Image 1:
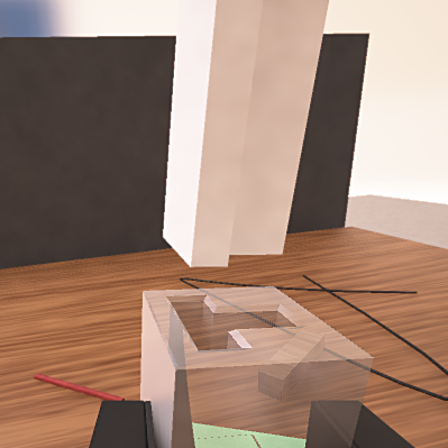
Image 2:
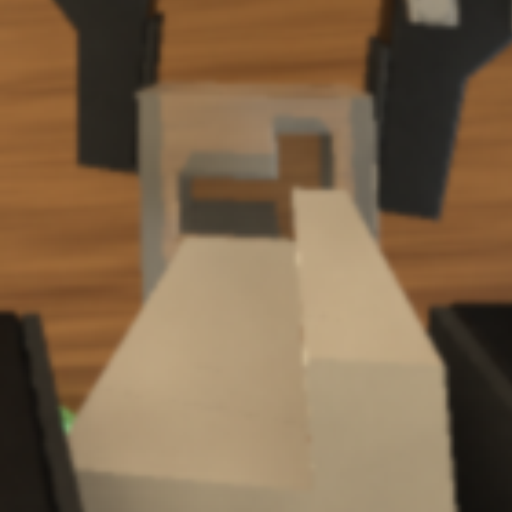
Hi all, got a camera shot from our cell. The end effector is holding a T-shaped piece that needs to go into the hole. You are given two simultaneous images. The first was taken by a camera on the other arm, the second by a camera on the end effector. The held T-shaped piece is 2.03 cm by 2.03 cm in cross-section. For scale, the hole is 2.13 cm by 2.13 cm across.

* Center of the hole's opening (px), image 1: (236, 316)
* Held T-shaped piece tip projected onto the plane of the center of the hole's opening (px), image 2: (266, 252)
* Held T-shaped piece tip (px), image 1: (224, 249)
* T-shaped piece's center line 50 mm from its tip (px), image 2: (260, 350)
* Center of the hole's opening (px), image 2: (255, 209)
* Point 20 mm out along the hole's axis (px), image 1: (248, 213)
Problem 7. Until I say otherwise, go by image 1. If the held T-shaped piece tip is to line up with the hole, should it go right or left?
Right
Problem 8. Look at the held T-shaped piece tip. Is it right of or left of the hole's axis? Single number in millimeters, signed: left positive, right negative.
3.5
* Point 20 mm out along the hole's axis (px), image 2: (255, 230)
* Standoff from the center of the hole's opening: 11.9 mm
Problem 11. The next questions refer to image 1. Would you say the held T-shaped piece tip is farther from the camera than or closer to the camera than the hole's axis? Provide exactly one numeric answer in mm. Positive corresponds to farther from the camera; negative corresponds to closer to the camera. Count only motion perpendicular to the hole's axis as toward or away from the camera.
4.9
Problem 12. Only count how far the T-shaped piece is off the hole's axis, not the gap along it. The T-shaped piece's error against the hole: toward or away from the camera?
Away
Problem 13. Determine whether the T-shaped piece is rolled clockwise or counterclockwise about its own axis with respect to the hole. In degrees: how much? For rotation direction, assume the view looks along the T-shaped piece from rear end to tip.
Counterclockwise, 1.4°
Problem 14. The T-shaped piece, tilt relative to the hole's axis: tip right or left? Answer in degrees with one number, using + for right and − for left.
-1.8
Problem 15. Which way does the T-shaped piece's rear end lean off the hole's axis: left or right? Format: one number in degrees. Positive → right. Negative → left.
1.8
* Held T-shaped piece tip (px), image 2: (267, 268)
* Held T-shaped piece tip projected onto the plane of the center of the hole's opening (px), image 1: (219, 304)
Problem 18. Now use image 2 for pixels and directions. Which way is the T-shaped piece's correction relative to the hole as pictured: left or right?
Left
